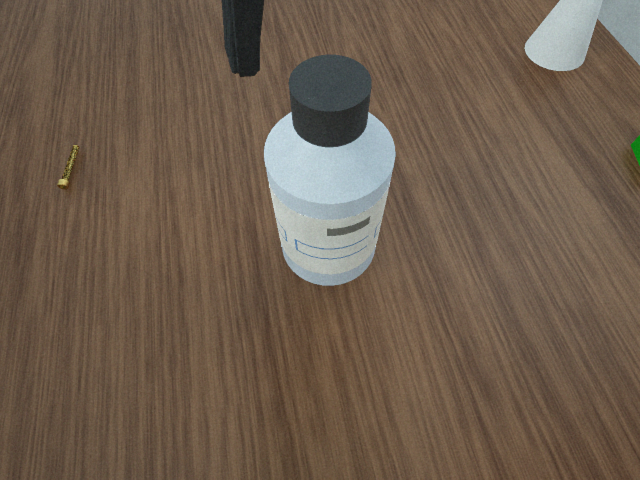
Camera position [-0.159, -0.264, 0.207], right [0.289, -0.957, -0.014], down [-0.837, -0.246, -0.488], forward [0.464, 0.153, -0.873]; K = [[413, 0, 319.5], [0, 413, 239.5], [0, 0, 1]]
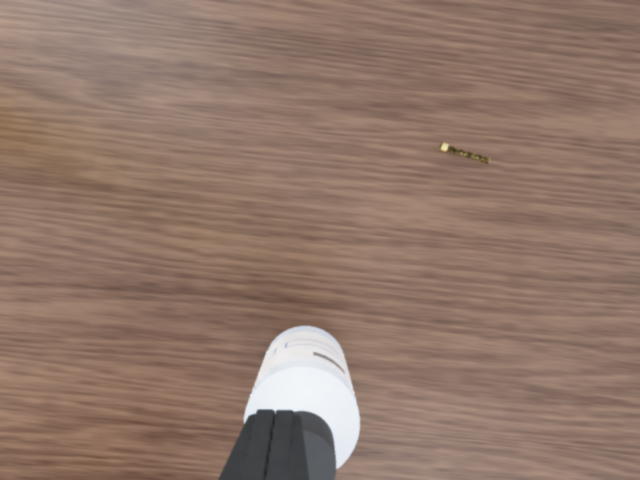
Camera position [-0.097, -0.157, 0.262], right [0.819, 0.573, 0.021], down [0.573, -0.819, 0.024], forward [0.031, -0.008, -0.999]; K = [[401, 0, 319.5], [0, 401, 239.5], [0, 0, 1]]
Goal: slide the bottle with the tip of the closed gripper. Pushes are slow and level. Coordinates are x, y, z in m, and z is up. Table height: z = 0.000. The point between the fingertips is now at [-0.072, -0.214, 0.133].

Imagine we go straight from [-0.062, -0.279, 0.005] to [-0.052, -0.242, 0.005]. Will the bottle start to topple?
No
